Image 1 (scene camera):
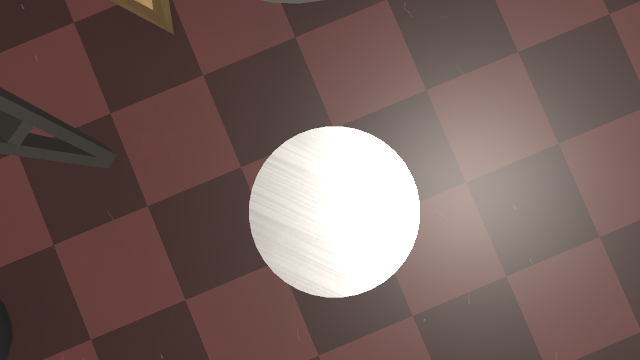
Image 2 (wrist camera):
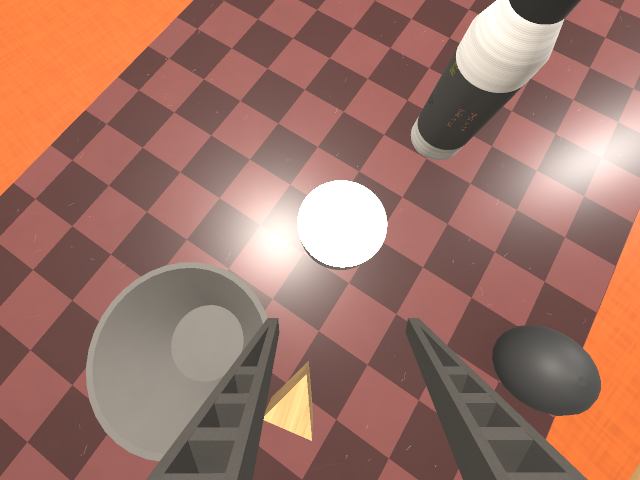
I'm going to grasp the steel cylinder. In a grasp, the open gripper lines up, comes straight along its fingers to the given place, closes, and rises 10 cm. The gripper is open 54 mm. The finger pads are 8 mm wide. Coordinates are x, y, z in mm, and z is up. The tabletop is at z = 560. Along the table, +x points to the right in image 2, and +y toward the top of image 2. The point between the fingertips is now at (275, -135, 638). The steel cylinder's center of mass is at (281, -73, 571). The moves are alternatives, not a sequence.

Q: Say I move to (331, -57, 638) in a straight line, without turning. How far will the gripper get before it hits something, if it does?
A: All the way

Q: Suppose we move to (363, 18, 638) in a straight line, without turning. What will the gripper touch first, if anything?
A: The bottle

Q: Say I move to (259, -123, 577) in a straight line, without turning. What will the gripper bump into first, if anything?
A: The bowl
